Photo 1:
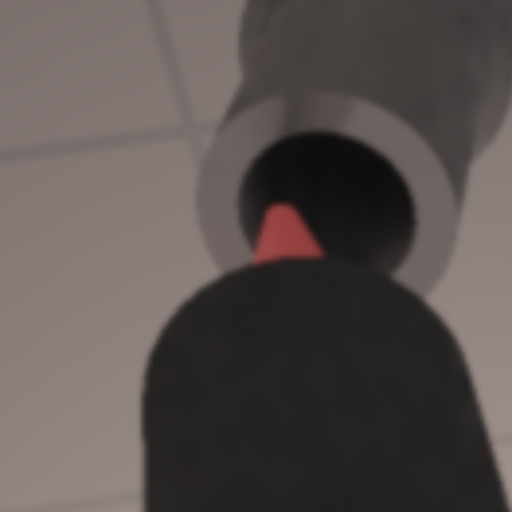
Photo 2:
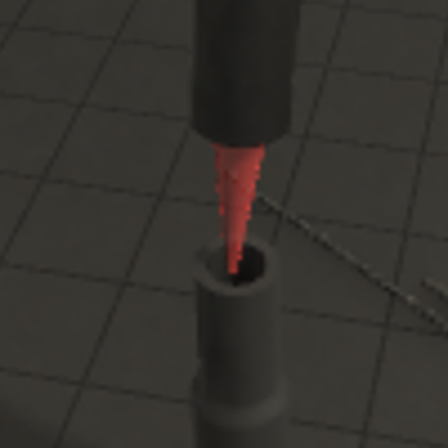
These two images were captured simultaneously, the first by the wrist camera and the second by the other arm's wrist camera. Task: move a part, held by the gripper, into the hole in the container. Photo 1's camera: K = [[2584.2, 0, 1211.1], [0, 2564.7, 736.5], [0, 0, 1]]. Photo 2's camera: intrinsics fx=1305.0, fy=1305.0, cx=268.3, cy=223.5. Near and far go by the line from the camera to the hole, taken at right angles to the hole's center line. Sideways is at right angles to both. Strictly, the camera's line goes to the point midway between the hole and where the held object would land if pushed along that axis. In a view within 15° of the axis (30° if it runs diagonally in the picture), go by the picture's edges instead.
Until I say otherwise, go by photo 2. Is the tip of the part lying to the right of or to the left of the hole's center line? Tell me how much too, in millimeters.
1.3 mm left
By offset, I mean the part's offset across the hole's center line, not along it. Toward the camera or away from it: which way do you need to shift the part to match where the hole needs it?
Away
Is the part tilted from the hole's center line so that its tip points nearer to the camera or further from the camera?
Nearer
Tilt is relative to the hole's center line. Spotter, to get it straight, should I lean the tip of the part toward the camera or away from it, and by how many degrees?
Away from the camera, 8°
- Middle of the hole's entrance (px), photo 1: [327, 214]
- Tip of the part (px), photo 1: [282, 219]
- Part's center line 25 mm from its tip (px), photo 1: [300, 333]
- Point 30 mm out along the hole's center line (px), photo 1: [282, 351]
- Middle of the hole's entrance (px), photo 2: [236, 264]
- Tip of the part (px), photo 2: [231, 269]
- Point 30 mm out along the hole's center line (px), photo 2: [234, 162]
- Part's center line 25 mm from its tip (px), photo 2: [236, 174]
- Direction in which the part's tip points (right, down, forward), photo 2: [-0.07, 0.82, 0.57]
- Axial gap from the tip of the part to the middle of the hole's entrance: 1.4 mm
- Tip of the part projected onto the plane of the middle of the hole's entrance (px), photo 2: [231, 273]
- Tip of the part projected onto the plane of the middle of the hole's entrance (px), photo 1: [284, 214]
